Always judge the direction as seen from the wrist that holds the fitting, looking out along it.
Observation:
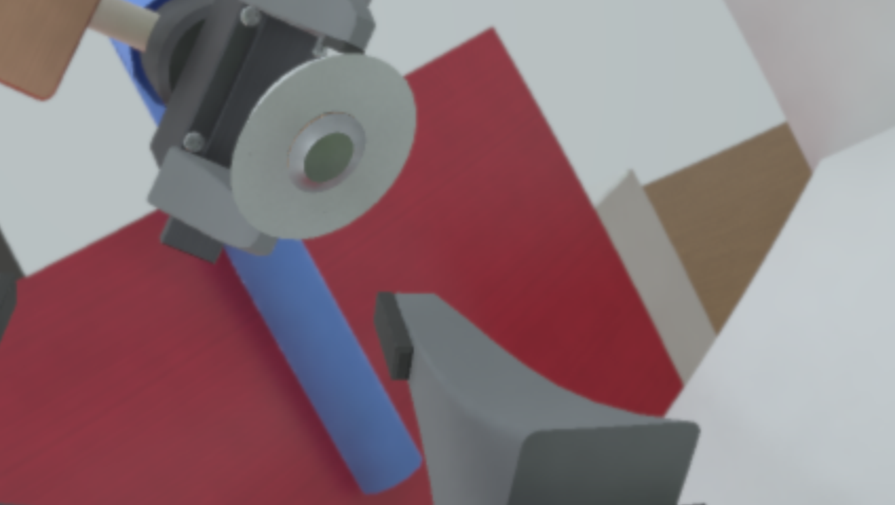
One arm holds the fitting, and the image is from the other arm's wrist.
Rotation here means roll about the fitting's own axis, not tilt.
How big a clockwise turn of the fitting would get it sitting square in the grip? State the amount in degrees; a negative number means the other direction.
20
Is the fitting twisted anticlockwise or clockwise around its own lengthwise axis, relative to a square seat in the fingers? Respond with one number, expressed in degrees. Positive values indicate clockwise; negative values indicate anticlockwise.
-20
